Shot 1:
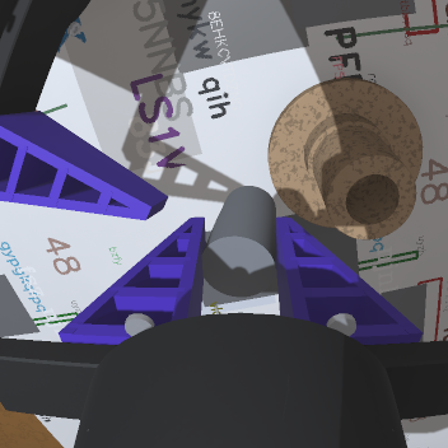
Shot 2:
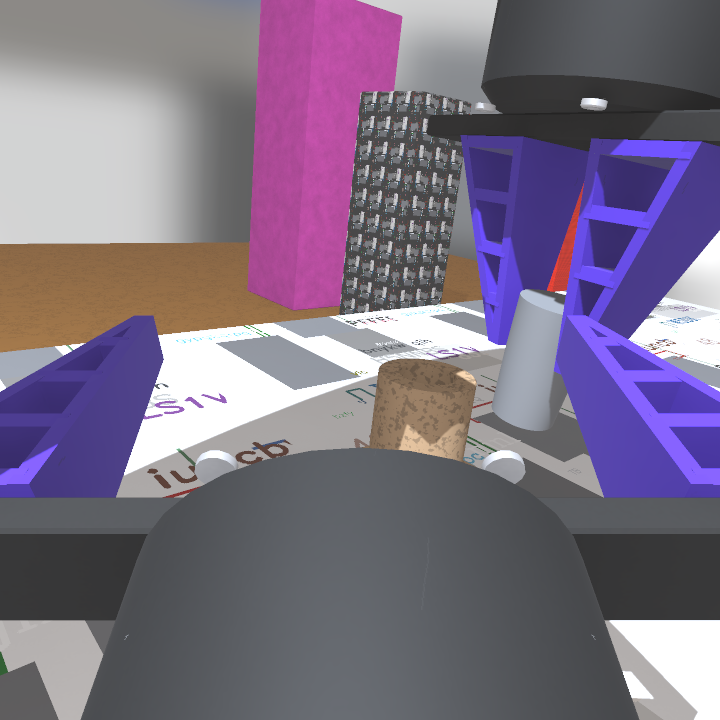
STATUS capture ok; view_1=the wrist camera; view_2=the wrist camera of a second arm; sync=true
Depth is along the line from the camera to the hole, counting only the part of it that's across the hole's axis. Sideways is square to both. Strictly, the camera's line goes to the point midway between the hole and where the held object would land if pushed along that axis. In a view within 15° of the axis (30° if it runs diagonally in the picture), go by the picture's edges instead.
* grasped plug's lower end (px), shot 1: (250, 208)
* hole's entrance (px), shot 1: (373, 200)
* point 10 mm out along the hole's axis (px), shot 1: (380, 213)
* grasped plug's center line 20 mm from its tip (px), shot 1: (243, 240)
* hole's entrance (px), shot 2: (427, 374)
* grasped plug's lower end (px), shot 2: (522, 414)
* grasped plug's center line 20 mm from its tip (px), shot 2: (543, 351)
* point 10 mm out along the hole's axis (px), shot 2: (431, 347)
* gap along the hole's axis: 4.2 mm
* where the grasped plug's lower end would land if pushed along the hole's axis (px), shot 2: (519, 427)
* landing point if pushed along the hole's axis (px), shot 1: (249, 203)
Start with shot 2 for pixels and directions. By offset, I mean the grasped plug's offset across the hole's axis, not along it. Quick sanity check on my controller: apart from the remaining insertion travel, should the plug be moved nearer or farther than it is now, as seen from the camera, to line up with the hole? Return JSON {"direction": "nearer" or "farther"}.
{"direction": "farther"}
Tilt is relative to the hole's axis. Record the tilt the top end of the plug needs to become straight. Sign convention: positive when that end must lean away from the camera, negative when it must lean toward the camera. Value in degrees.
4°
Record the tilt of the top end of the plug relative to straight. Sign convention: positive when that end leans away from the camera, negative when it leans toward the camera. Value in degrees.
-4°
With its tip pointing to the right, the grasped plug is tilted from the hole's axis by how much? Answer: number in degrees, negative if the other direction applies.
-6
